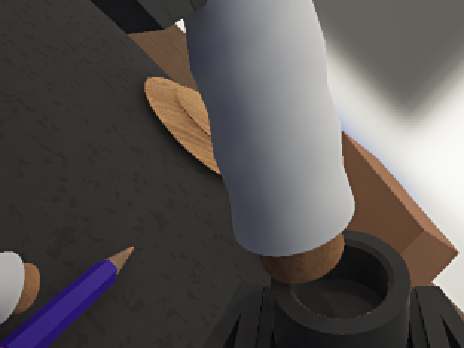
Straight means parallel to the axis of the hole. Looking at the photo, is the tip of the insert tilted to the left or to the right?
To the right.
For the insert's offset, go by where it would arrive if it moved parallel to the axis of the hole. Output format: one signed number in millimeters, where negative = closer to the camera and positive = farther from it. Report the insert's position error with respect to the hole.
3.5
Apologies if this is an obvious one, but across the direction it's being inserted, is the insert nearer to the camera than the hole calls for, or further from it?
further
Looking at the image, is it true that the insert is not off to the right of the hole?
Yes
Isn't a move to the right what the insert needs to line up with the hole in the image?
Yes
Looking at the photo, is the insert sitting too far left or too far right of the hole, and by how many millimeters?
Too far left, 6.2 mm
